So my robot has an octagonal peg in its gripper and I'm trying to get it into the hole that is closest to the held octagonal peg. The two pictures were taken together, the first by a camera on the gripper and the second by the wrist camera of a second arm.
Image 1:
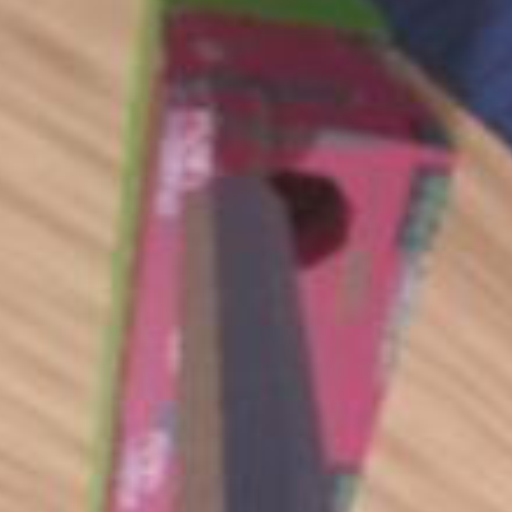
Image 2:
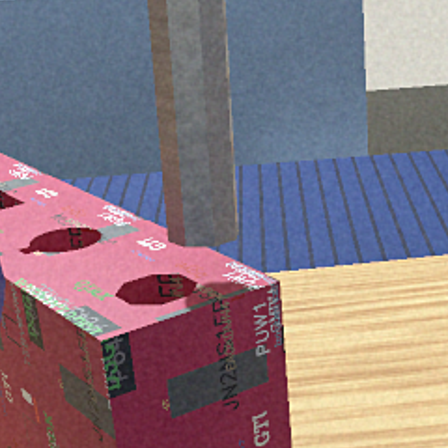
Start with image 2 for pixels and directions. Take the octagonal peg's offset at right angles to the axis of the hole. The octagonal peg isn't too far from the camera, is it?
Yes, it is.

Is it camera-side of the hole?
No.

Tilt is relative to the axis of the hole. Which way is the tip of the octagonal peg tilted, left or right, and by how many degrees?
Left, 2 degrees

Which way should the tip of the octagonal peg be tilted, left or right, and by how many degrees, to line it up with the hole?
Right, 2 degrees

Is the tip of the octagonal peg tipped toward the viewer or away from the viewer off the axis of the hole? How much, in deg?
1° toward

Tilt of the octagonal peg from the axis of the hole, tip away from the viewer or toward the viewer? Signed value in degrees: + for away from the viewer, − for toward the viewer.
-1

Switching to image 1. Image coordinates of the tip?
(231, 220)

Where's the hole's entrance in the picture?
(297, 220)

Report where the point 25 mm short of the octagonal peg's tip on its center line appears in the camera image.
(239, 323)

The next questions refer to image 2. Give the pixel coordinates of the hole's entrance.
(156, 289)

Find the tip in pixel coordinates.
(203, 236)

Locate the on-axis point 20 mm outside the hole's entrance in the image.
(143, 186)

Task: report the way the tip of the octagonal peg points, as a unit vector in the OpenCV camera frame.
[0.05, 0.90, 0.43]

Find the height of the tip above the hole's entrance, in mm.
8.6

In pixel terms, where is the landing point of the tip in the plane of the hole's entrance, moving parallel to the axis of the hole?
(208, 279)

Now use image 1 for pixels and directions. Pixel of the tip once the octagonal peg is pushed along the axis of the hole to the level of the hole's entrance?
(227, 192)
